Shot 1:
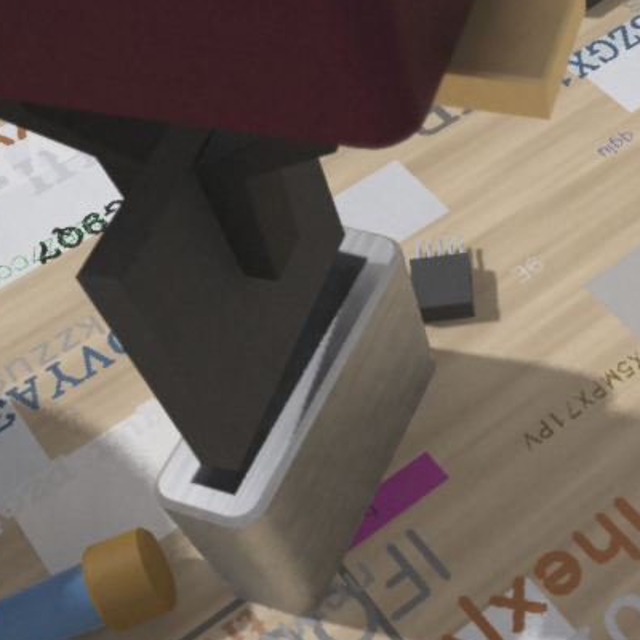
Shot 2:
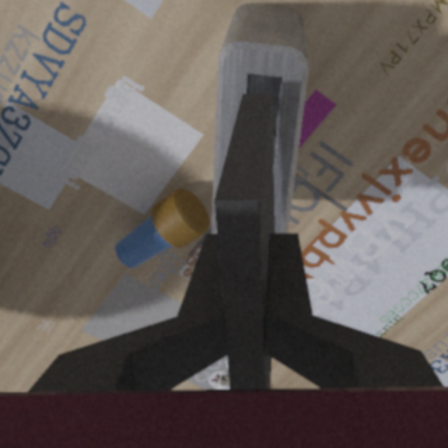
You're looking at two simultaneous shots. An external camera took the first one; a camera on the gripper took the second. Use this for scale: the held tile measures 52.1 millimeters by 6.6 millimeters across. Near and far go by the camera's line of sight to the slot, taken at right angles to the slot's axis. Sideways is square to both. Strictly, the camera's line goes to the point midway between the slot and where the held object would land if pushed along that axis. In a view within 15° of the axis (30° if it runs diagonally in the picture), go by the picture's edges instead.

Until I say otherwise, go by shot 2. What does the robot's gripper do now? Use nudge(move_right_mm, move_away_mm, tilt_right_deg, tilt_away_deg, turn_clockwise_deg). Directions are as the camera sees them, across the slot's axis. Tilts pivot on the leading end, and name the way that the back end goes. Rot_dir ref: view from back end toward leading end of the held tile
nudge(-1.4, -0.7, 1, 2, 6)

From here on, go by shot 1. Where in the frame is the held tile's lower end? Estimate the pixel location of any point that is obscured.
(278, 342)

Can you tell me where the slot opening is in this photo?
(285, 362)

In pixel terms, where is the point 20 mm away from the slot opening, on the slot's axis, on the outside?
(253, 297)

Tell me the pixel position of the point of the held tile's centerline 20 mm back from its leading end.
(243, 269)

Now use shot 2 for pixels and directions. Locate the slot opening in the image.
(256, 176)

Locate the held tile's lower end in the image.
(261, 195)

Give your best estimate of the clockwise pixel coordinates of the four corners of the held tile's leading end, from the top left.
(242, 93), (272, 93), (276, 279), (251, 279)

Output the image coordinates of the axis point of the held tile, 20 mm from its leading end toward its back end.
(255, 241)

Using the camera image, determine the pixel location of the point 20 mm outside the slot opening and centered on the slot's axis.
(252, 219)

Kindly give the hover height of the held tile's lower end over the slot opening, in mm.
8.1

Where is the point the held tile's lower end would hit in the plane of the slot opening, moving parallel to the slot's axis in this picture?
(262, 179)

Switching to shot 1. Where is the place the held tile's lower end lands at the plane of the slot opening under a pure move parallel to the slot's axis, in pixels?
(290, 367)
